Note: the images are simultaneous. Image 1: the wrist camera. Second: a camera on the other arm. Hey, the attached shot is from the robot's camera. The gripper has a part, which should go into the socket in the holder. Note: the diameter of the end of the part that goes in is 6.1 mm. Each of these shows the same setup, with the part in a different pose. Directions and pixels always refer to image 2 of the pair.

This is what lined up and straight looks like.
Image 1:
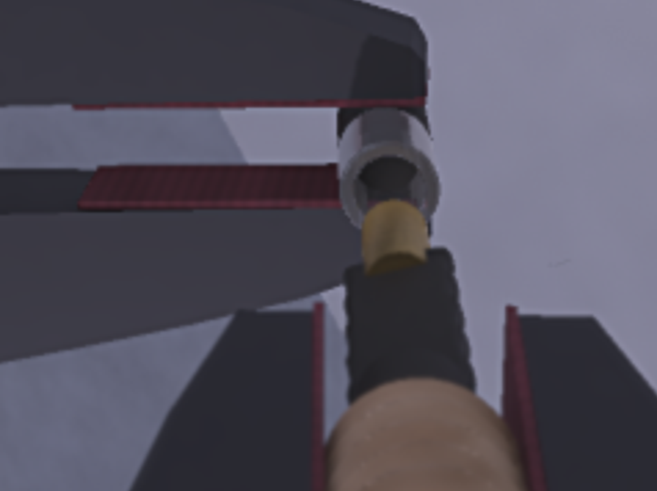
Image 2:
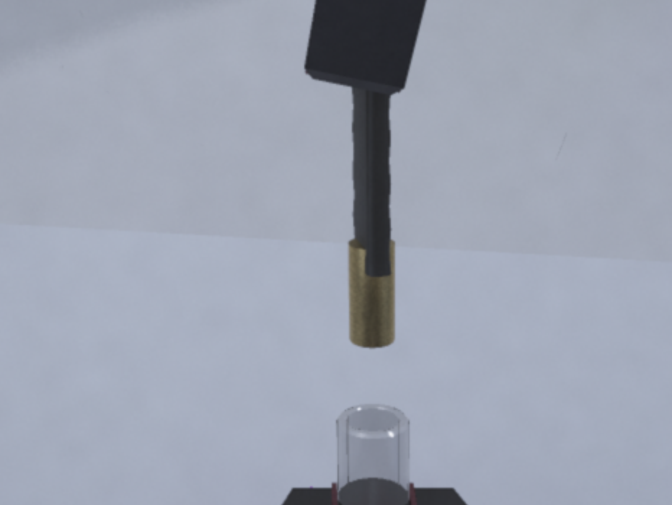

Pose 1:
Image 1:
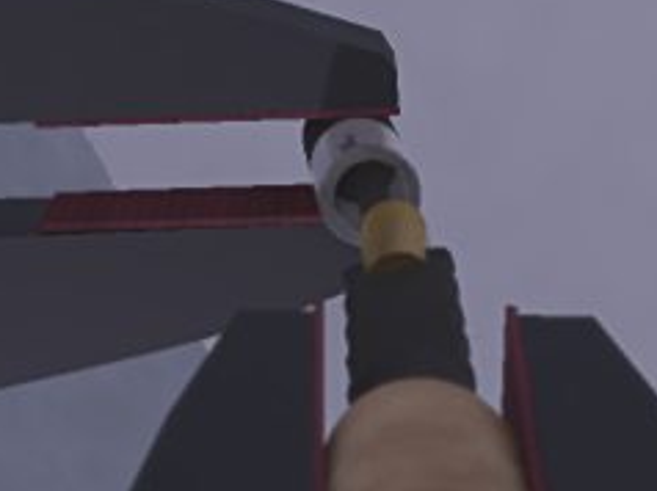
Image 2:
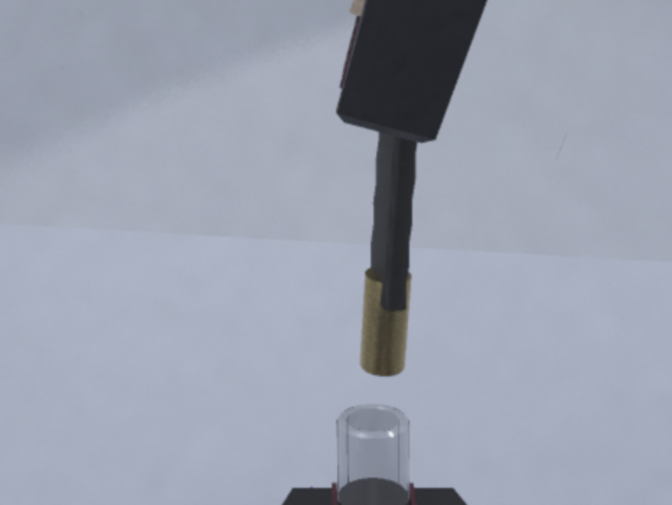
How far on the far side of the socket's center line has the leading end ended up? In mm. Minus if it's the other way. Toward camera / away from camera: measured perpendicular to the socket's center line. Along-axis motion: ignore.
1.5
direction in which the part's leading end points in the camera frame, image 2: [-0.04, 0.96, 0.28]
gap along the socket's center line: 6.8 mm

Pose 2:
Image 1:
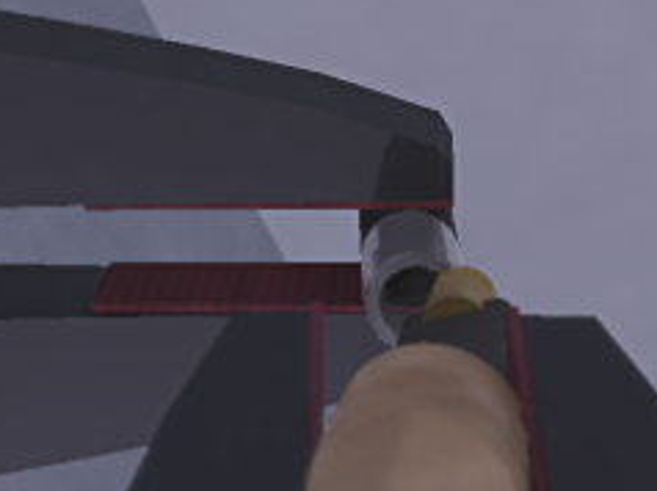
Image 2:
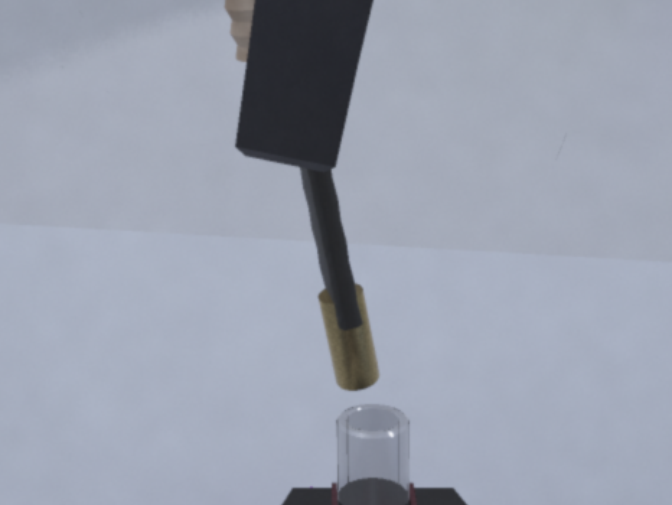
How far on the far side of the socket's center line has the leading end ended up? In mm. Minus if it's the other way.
4.1
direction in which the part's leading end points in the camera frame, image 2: [0.19, 0.93, 0.31]
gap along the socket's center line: 3.8 mm

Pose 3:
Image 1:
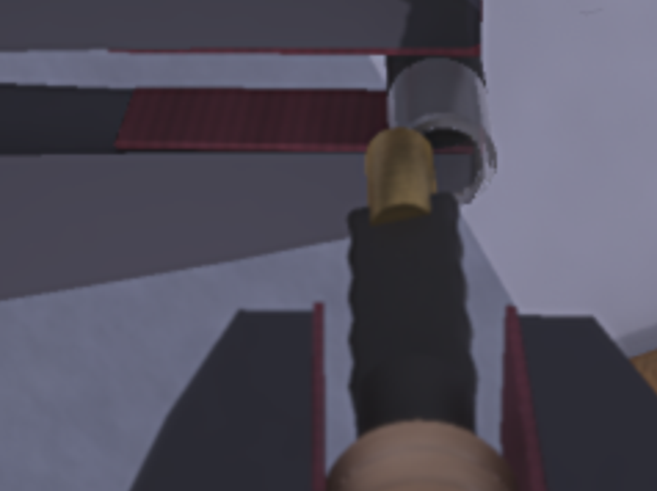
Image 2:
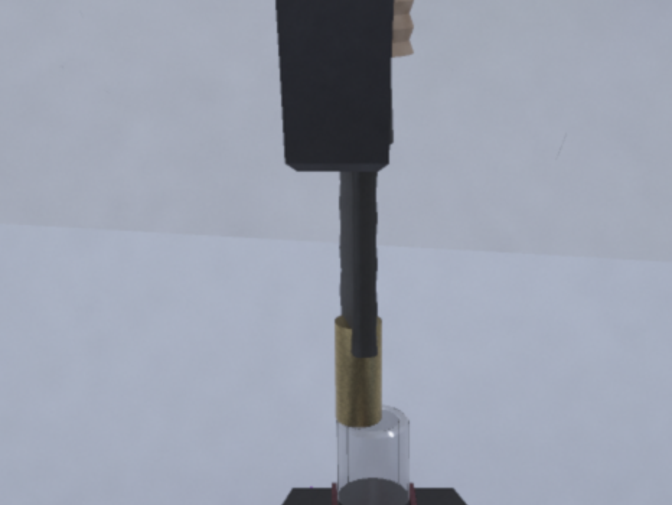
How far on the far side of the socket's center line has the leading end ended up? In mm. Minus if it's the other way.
-4.2
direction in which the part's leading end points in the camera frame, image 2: [0.01, 0.98, 0.20]
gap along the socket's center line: 2.1 mm

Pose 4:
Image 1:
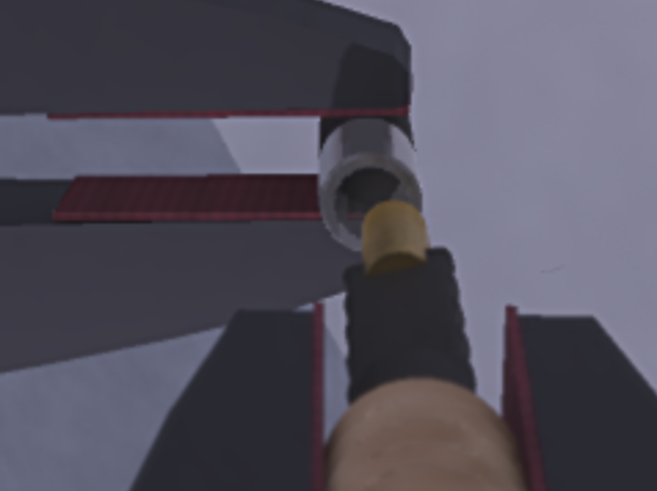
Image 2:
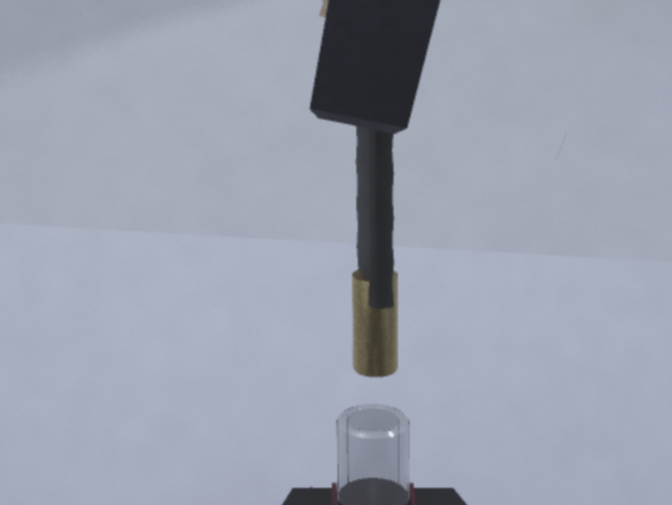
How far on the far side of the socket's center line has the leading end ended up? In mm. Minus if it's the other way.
2.0
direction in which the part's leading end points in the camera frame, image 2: [0.02, 0.98, 0.20]
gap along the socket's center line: 6.3 mm

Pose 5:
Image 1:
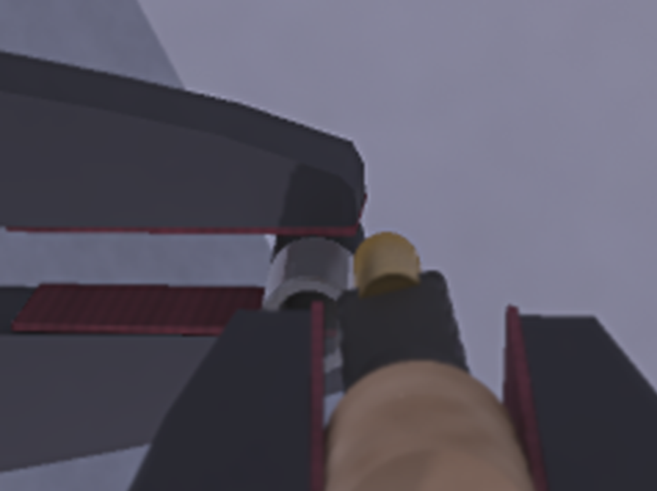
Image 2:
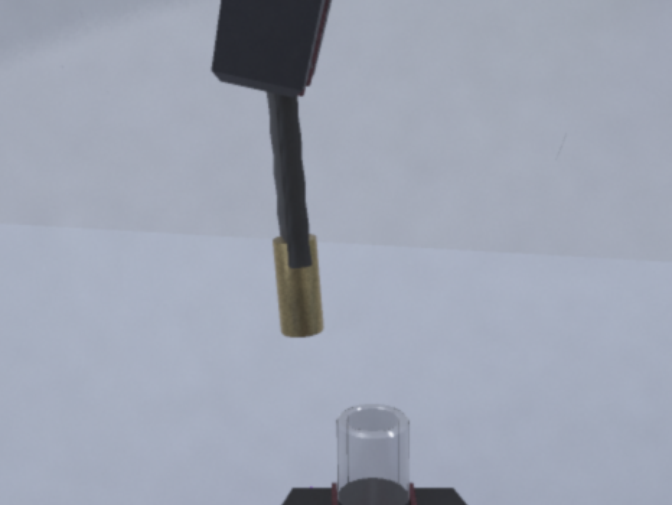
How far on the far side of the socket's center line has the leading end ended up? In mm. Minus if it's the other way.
7.7
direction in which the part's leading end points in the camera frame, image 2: [0.08, 0.99, 0.14]
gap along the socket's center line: 9.4 mm
